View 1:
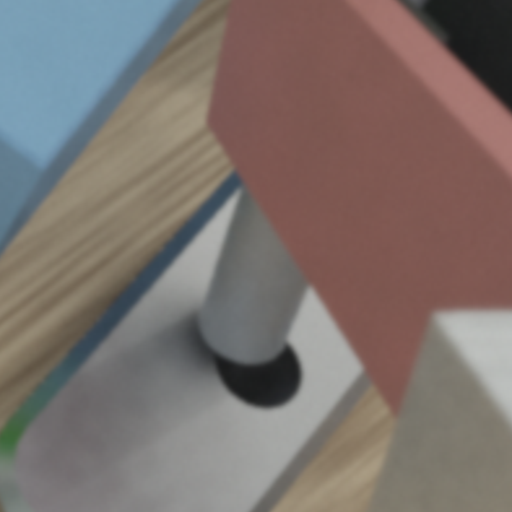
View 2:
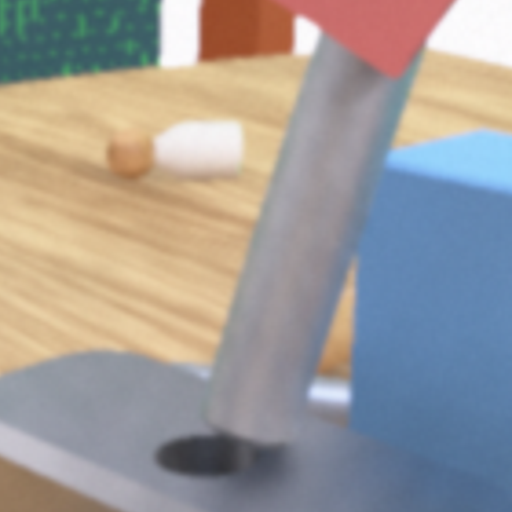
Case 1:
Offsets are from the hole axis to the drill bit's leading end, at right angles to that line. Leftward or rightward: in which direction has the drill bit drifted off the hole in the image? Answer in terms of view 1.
Leftward
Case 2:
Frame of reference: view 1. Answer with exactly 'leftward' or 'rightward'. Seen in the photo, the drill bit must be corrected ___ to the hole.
rightward
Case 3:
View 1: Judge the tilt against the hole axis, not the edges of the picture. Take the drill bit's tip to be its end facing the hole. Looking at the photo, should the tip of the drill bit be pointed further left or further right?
It should be pointed further left.
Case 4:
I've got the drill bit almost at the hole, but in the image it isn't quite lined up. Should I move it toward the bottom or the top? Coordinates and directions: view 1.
bottom
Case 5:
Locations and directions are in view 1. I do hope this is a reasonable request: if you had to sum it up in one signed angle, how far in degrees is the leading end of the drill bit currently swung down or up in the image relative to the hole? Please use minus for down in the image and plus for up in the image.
-16°
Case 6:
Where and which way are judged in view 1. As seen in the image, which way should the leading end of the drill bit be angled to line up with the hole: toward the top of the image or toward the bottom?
top
